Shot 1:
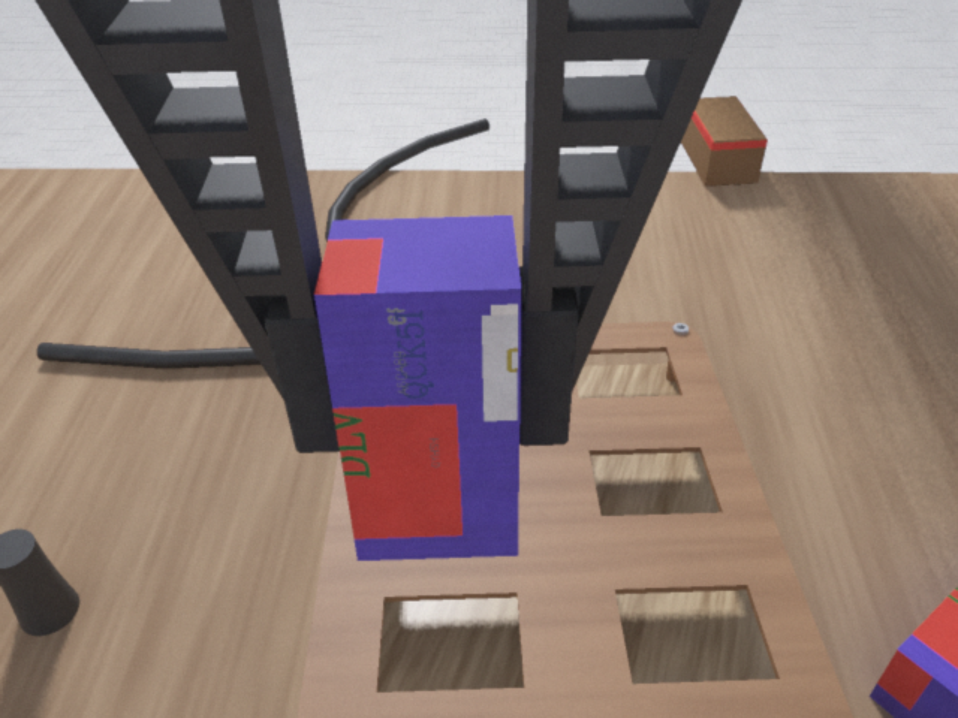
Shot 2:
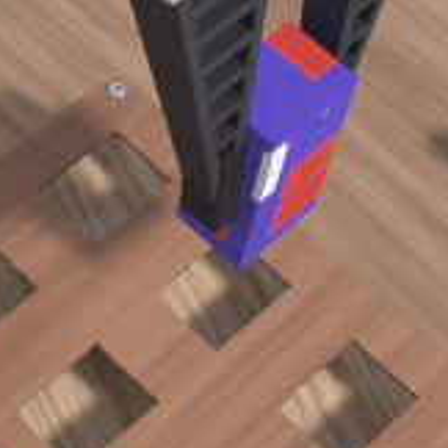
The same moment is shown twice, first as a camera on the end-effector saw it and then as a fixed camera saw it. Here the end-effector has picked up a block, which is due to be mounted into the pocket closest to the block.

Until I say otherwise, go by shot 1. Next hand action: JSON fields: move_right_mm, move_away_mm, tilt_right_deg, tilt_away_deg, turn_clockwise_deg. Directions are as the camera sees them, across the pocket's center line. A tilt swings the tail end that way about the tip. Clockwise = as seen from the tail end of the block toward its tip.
{"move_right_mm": 0.6, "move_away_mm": 0.3, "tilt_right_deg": 0, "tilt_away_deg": 0, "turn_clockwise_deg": 0}
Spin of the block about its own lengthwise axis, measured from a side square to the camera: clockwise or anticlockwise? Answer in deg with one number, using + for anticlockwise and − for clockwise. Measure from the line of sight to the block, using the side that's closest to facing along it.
-3.7
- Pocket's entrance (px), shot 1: x=450, y=639
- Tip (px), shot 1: x=438, y=512
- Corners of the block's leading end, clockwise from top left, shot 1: x=367, y=473, x=511, y=469, x=518, y=556, x=357, y=561
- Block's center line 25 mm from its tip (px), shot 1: x=431, y=408
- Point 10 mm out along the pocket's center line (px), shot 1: x=448, y=610
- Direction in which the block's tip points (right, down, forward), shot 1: [0.02, 0.80, 0.60]
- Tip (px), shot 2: x=245, y=210
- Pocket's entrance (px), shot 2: x=223, y=290
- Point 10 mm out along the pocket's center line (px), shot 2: x=228, y=271
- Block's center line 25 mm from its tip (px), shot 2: x=261, y=155
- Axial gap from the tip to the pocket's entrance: 40 mm
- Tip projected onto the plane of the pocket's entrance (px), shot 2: x=224, y=288
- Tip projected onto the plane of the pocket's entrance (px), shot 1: x=447, y=641
